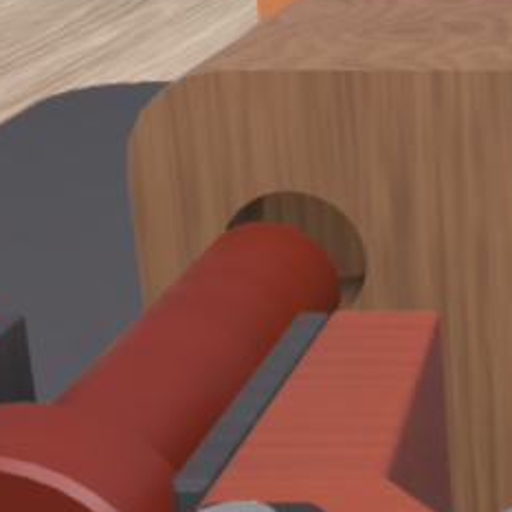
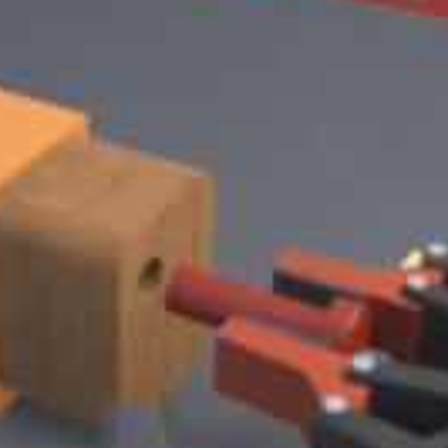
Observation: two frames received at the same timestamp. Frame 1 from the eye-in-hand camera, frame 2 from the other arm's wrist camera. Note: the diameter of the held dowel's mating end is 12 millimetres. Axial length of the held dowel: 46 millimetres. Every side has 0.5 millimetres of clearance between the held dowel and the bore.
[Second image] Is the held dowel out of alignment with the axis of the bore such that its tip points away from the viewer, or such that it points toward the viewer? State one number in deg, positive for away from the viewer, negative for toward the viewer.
0.0
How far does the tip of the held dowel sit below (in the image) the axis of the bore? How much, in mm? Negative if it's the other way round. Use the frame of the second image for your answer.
0
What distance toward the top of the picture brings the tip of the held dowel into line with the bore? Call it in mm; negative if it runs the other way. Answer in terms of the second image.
0
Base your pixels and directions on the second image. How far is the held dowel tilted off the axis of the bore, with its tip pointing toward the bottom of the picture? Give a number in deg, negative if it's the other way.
-0.1
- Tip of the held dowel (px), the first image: [269, 288]
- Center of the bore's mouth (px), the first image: [293, 260]
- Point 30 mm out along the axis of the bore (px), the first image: [155, 424]
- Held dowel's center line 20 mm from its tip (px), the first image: [175, 400]
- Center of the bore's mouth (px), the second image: [149, 281]
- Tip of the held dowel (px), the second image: [175, 288]
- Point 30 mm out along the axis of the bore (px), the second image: [262, 319]
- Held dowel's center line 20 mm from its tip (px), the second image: [251, 313]
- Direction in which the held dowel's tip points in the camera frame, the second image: [-0.88, -0.25, 0.41]
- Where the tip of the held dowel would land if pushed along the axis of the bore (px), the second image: [150, 279]
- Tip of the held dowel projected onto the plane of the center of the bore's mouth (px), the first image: [296, 256]
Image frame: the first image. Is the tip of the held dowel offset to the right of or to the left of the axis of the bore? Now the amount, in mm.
0 mm
